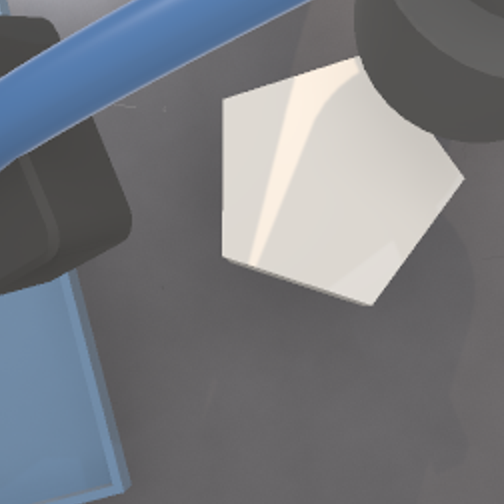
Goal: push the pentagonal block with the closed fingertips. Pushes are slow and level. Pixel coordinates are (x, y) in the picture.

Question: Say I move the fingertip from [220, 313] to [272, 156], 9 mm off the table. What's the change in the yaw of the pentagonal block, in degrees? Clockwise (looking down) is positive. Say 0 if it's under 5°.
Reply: 45
